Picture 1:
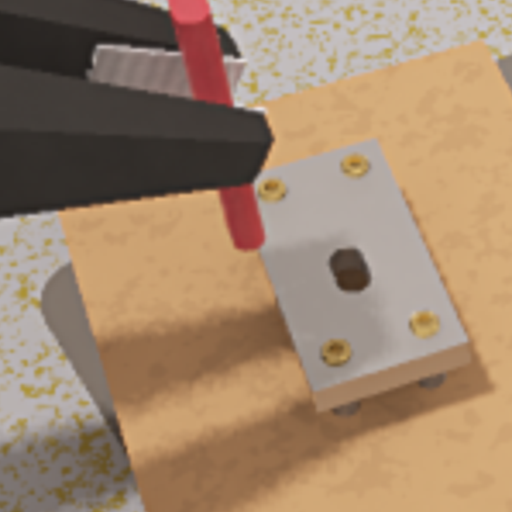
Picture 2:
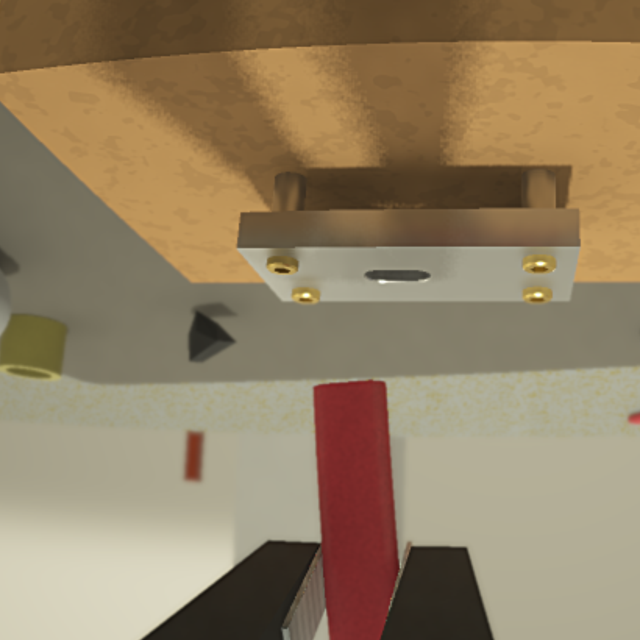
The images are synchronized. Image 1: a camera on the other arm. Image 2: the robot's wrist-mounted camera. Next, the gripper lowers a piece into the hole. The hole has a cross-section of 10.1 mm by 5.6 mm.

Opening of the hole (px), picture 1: (349, 268)
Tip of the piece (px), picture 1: (245, 230)
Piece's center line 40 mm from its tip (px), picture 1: (193, 21)
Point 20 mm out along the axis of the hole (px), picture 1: (335, 186)
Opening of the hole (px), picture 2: (397, 276)
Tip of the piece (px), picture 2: (349, 385)
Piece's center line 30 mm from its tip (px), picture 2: (365, 621)
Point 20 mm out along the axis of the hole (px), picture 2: (392, 407)
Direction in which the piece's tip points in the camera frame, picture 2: [-0.10, -0.95, 0.30]
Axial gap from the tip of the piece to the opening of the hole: 0.020 m
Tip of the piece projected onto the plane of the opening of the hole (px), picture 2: (357, 240)
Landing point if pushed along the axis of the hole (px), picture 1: (264, 312)

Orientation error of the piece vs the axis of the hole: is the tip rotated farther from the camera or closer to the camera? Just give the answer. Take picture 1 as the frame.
Closer

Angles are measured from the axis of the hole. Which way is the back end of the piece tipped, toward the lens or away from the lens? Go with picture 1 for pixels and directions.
Away from the lens

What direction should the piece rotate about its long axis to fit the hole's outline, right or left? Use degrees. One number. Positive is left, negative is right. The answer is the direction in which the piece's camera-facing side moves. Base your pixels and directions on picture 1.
0

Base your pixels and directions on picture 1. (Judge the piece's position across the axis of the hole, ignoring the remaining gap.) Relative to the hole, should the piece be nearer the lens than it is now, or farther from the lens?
Farther

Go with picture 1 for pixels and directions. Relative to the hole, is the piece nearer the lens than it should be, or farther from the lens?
Nearer

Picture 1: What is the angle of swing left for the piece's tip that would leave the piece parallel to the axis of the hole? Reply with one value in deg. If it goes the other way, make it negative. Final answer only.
1

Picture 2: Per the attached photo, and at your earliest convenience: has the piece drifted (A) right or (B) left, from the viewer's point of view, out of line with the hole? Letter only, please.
B

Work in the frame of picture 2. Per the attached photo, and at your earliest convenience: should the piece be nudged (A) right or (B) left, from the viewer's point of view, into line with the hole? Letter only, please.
A

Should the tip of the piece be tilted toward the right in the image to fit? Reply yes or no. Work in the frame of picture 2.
yes
